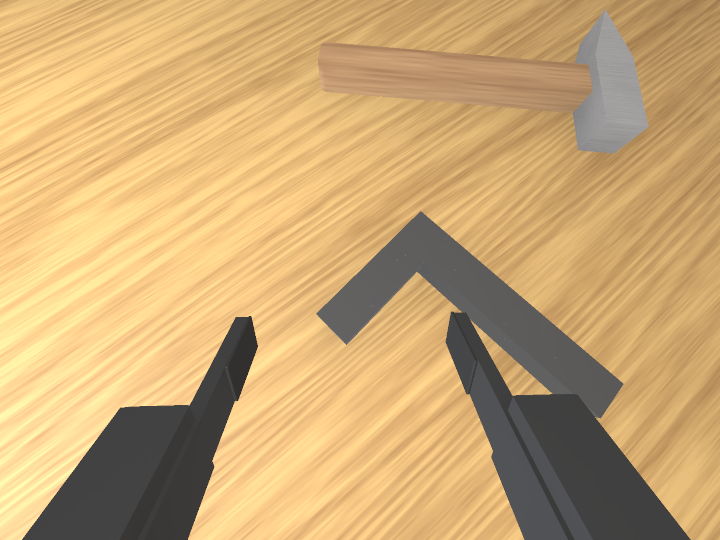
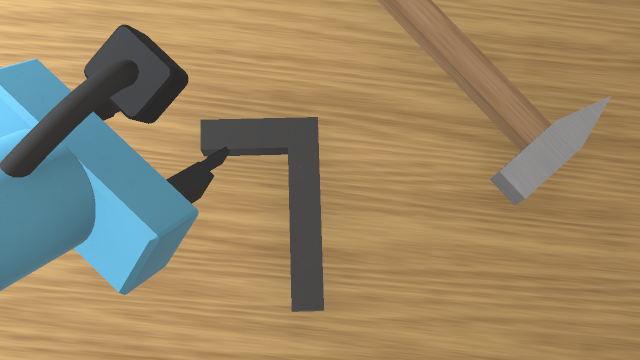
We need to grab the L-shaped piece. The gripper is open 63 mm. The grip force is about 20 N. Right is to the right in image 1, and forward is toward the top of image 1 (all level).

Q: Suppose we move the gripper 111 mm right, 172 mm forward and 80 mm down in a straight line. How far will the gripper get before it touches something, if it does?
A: All the way
